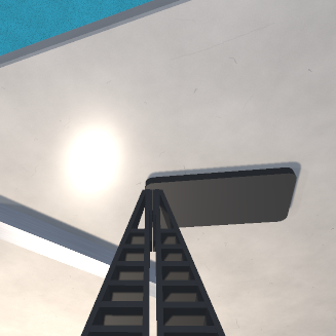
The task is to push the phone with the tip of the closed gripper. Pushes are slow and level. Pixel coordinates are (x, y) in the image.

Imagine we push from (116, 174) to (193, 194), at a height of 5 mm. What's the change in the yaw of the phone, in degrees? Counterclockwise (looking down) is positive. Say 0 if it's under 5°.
0

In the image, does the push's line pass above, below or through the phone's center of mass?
Through it

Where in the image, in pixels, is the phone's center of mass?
(217, 200)

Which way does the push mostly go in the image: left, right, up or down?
right
